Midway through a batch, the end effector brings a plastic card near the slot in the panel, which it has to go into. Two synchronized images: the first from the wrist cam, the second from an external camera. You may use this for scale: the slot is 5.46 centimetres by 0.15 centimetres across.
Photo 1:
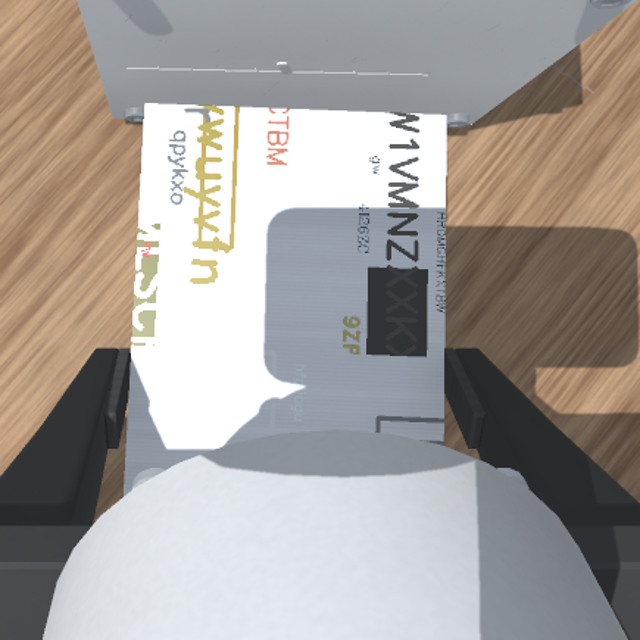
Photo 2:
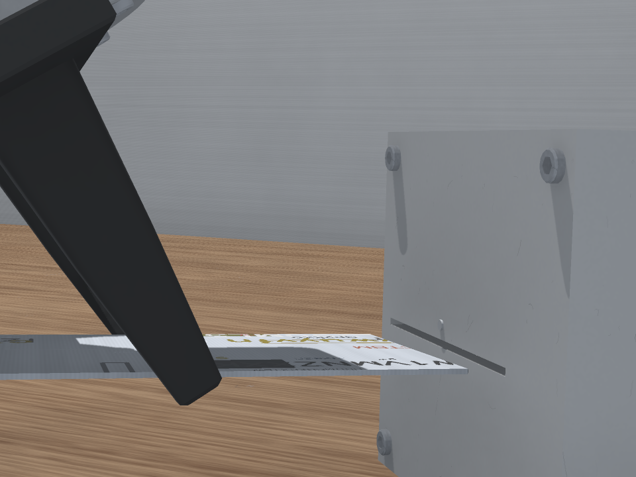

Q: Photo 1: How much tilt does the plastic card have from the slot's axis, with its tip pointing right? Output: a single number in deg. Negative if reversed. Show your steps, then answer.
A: Tip at (295, 109)
50 mm back along its center line: (286, 391)
If it were straight, that would be at (297, 390)
The difference has a component of 11.2 px left
At about 5.81 px/mm, that's 11.2 / 5.81 = 1.9 mm
Its rear end leans asin(1.9 / 50) = 2° that way, so its tip points right
Final answer: 2
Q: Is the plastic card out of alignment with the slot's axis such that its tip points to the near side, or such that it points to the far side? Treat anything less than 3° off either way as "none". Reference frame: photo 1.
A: none
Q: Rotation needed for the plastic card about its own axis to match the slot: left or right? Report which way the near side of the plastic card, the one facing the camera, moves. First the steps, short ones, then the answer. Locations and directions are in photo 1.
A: Across its tip, its midline runs from (152, 103) to (438, 114)
Matched to the slot, that would run from (152, 100) to (435, 117)
So it's rolled about 4° left
Final answer: right
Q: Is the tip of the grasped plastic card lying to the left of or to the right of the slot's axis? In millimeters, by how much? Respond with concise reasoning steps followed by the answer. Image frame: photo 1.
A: Tip at (295, 109), slot at (279, 70)
Gap along the axis ≈ 6.7 mm
Pushed straight in, it lands at (295, 72)
Its miss has a component of 15.3 px right
Scale that way ≈ 5.59 px/mm
Offset = 15.3 / 5.59 = 2.7 mm
Final answer: 2.7 mm right
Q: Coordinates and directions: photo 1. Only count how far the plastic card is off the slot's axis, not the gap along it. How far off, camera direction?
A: 1.2 mm too far from the camera.
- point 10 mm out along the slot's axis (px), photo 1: (280, 125)
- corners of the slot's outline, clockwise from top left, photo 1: (130, 65), (425, 72), (423, 75), (131, 68)
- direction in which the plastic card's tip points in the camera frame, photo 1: [0.04, -0.99, 0.11]
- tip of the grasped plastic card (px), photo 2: (413, 351)
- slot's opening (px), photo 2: (440, 343)
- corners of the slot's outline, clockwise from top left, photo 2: (392, 318), (503, 366), (502, 375), (391, 325)
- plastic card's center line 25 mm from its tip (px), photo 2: (281, 352)
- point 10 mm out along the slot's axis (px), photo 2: (391, 344)
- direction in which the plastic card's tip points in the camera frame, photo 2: [0.97, 0.02, 0.25]
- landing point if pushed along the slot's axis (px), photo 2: (446, 350)
